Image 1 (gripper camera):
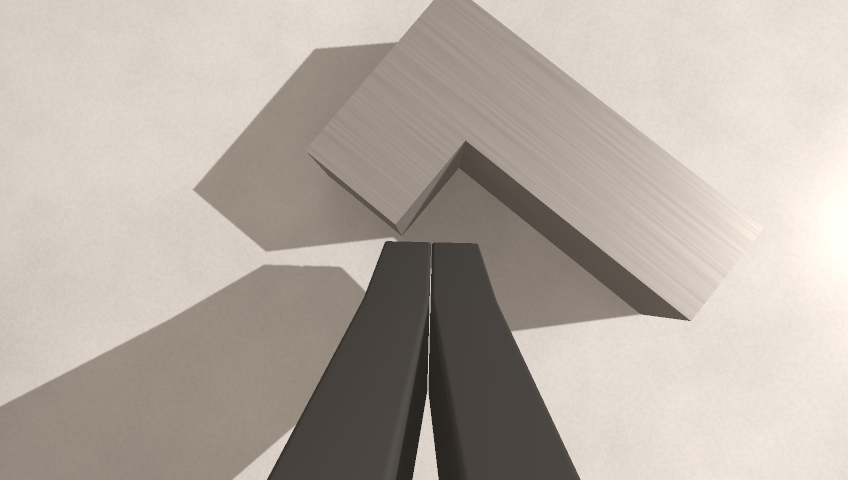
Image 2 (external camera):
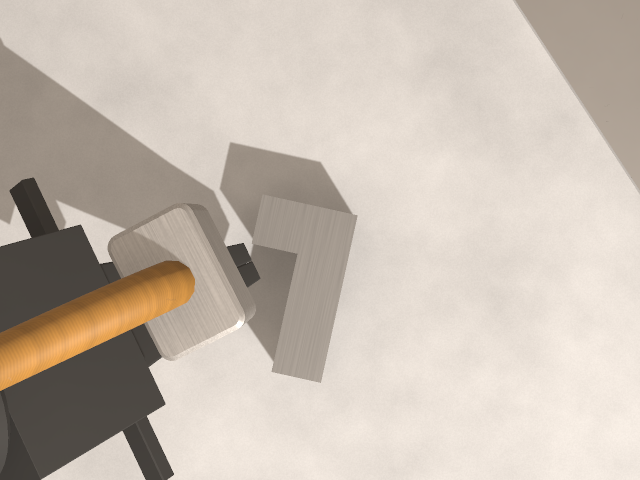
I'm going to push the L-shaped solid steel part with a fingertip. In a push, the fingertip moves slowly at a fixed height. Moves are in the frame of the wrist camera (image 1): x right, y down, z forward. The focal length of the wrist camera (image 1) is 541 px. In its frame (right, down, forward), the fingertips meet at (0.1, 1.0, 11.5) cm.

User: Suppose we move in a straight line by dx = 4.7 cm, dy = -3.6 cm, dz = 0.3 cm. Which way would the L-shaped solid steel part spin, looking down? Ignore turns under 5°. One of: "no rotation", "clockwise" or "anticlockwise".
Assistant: anticlockwise
